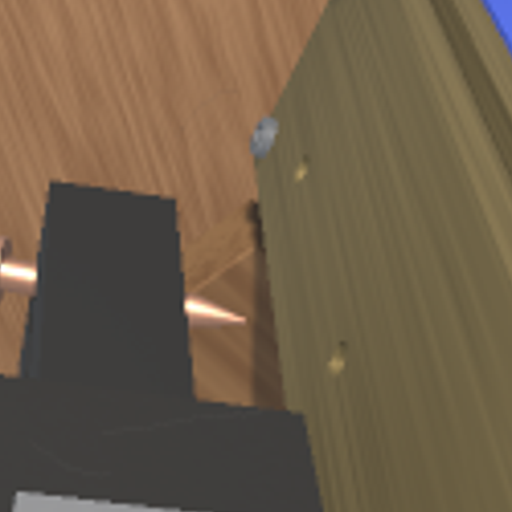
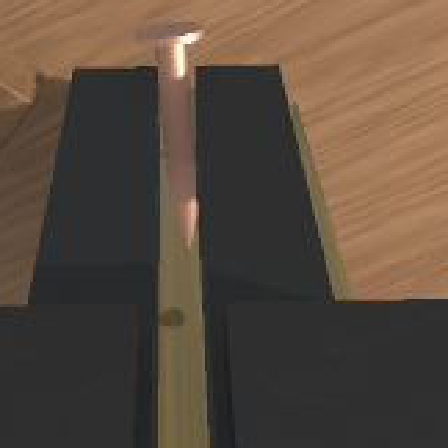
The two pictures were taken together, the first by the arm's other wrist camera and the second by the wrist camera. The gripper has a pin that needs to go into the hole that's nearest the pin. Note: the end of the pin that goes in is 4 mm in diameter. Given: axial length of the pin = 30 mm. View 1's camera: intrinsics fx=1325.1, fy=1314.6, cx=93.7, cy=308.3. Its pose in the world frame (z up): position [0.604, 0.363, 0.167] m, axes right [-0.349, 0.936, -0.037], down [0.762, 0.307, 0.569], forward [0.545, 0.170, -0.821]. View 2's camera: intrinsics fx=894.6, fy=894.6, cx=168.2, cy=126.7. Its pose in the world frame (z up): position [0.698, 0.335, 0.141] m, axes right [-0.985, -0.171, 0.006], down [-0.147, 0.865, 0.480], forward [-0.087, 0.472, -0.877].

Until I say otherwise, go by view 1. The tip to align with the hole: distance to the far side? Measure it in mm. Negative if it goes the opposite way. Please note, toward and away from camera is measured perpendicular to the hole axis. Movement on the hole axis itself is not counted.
-0.2
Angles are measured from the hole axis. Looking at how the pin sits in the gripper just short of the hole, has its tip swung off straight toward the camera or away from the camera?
Its tip has swung 16° toward the camera.
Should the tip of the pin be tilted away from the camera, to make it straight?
Yes
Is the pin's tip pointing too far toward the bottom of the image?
No
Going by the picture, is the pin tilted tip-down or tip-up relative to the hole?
tip-up
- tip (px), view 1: (245, 321)
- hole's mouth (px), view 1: (338, 359)
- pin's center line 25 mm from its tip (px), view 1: (34, 279)
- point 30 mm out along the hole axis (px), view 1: (96, 279)
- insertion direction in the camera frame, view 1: [0.94, 0.31, 0.17]
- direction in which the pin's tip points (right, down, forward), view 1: [0.97, 0.20, -0.12]
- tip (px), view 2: (188, 246)
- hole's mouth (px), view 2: (169, 317)
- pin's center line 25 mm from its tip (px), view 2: (172, 68)
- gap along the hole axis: 11.9 mm
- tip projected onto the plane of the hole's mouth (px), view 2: (173, 314)
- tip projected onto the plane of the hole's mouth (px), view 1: (339, 352)
